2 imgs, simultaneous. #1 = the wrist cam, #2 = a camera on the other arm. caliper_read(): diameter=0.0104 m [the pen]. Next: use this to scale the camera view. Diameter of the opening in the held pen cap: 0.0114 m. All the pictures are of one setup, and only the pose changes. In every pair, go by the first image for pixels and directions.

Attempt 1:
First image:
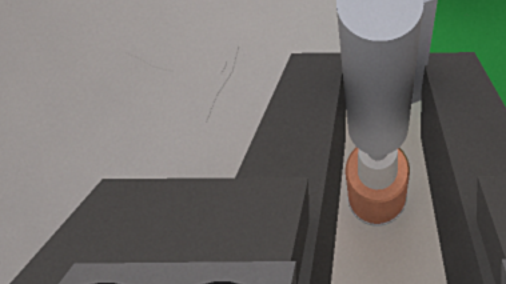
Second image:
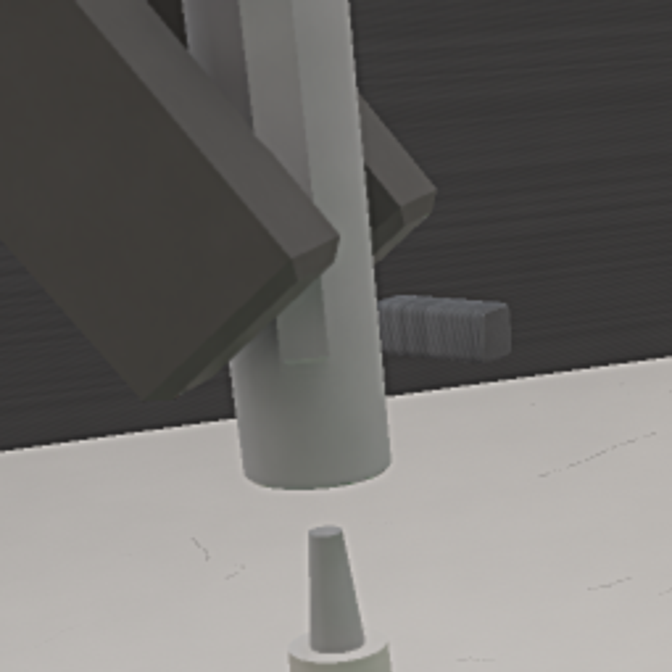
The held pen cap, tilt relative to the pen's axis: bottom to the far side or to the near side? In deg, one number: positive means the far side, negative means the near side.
0
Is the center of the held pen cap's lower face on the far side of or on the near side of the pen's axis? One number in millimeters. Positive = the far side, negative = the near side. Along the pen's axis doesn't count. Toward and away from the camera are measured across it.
0.0
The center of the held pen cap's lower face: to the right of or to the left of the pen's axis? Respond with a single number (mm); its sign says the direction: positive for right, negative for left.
0.0
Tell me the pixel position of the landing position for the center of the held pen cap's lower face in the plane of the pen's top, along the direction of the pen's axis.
[378, 134]

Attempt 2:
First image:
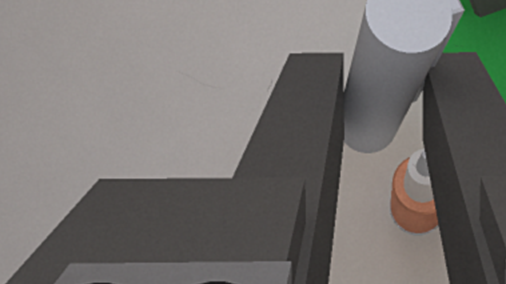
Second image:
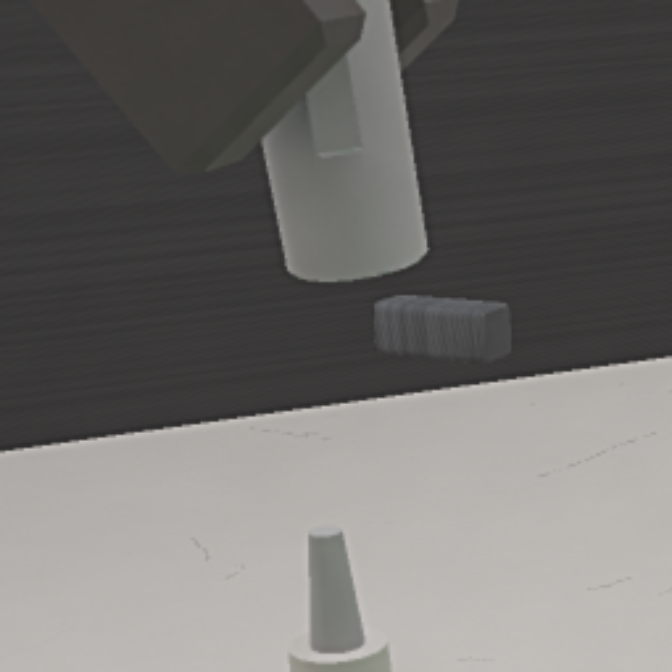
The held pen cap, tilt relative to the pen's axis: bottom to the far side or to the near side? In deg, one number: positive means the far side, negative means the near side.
1
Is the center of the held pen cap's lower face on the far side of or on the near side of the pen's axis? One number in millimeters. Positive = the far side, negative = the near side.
-1.5
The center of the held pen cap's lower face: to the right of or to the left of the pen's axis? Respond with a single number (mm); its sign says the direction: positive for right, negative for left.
-14.7
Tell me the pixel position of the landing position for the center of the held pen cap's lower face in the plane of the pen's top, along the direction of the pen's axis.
[367, 153]

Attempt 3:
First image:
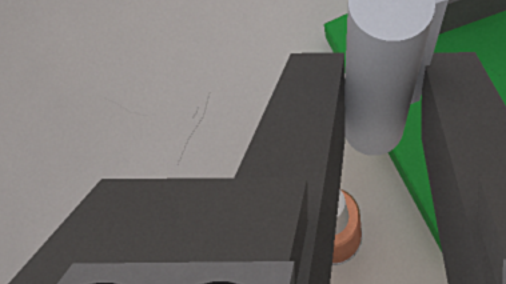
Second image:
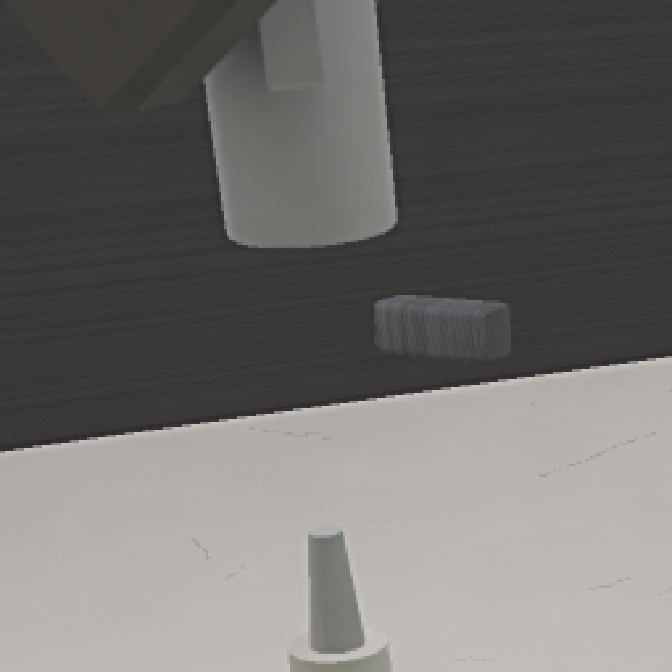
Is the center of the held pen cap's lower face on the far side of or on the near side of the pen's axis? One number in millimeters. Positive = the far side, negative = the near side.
5.2
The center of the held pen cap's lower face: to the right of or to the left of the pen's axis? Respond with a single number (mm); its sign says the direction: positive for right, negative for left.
12.8
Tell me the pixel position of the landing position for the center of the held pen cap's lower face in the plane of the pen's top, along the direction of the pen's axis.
[373, 164]

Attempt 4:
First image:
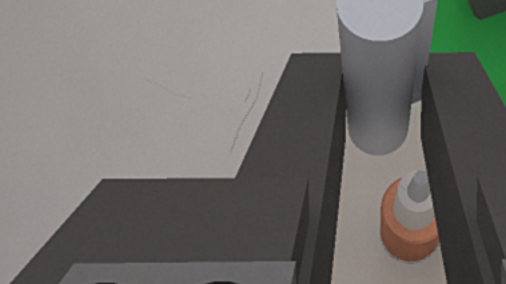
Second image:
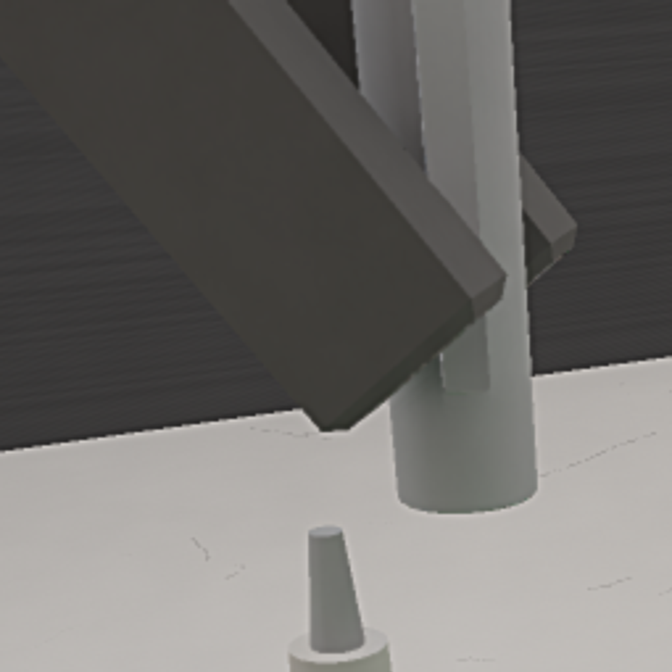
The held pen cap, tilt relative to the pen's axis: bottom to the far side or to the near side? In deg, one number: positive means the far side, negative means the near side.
0
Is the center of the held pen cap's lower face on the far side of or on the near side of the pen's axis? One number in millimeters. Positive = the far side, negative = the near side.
9.9
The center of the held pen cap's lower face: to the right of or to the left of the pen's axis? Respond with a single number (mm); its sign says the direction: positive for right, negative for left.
-10.2
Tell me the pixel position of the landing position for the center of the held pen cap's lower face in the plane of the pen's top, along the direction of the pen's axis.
[378, 128]

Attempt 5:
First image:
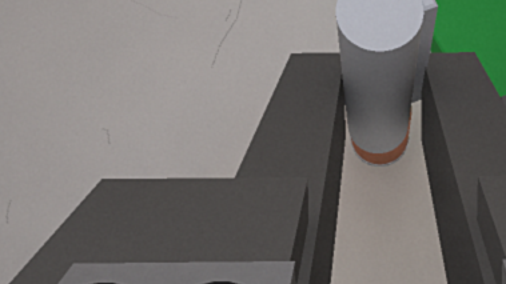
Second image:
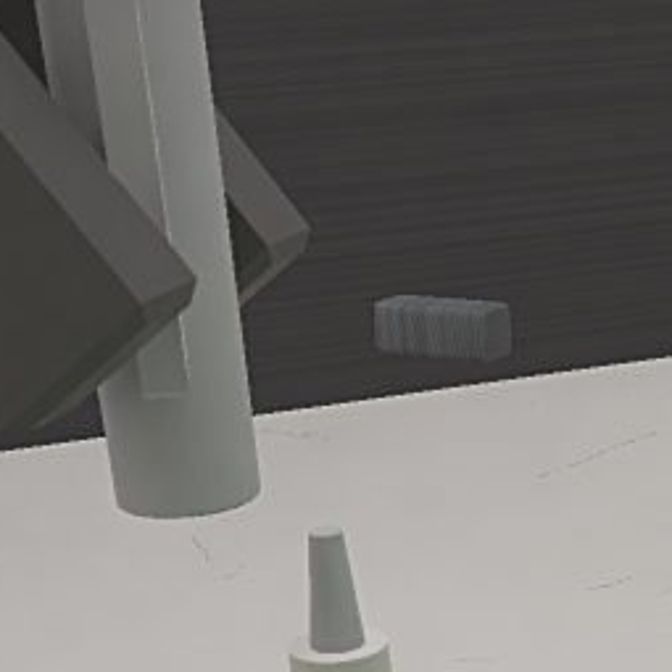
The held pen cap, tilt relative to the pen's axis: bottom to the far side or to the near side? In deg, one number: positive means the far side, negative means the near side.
0
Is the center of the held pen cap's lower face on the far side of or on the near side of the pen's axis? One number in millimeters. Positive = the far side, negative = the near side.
-13.4
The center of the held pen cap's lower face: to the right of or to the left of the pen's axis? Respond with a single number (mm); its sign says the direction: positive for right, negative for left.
-0.5
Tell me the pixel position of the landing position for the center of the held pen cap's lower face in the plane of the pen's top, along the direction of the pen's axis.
[377, 127]
